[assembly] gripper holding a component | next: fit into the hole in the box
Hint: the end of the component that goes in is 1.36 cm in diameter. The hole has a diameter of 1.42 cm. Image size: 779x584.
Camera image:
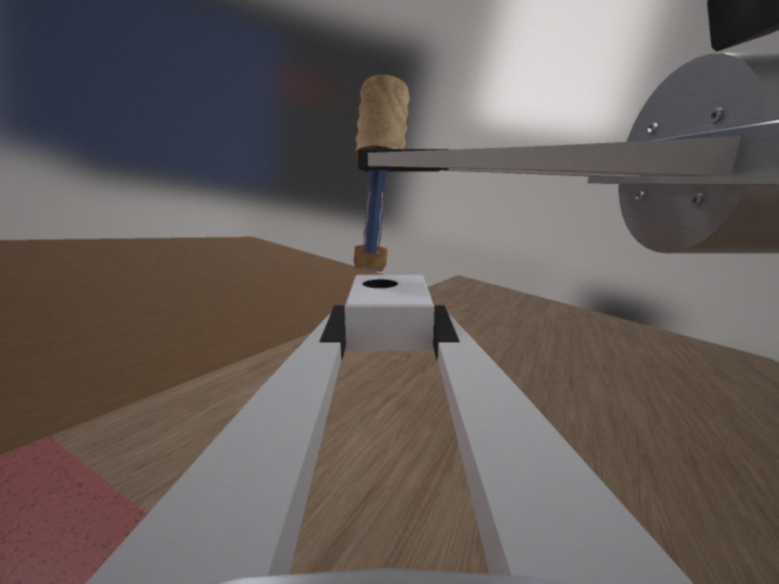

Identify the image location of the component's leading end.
[369, 269]

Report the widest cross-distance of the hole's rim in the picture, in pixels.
35

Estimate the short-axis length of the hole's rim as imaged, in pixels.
9

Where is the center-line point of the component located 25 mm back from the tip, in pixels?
[374, 209]

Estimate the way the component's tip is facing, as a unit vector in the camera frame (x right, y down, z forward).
[-0.09, 0.99, -0.06]

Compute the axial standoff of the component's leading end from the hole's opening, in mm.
5.2

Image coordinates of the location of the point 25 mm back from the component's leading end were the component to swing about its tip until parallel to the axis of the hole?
[368, 206]

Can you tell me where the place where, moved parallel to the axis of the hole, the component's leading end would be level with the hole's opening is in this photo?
[369, 281]

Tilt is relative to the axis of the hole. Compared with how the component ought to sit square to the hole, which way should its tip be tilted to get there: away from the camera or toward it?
Away from the camera

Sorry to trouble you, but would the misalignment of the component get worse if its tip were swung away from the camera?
No

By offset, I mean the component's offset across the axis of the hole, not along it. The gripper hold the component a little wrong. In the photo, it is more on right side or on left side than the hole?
Left side

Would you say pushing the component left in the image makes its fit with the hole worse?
Yes

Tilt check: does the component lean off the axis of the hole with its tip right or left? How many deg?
5.7° left

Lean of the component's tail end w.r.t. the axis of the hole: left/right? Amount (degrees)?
5.7° right

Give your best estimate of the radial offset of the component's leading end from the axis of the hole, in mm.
5.1
